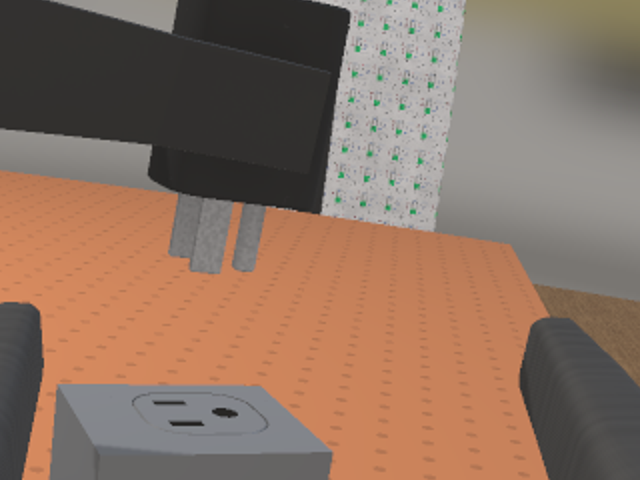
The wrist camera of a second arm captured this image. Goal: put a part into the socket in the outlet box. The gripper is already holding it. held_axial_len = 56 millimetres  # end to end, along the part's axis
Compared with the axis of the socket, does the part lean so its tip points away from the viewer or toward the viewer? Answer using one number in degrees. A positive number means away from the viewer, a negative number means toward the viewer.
-1
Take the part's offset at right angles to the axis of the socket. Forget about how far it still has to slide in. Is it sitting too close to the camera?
Yes
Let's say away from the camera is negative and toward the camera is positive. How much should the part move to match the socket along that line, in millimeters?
-8.0 mm
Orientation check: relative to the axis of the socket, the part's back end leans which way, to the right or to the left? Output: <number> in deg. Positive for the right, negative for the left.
+4
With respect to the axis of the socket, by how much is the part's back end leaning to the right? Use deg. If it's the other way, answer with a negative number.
+4
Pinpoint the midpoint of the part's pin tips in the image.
(216, 267)
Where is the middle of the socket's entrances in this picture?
(199, 412)
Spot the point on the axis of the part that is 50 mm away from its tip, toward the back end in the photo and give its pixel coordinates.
(261, 25)
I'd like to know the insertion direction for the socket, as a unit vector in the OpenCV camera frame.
[-0.11, 0.96, 0.25]
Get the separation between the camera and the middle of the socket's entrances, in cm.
24.4 cm
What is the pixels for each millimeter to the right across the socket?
4.6
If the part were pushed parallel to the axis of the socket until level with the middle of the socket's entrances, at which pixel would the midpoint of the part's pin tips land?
(196, 425)
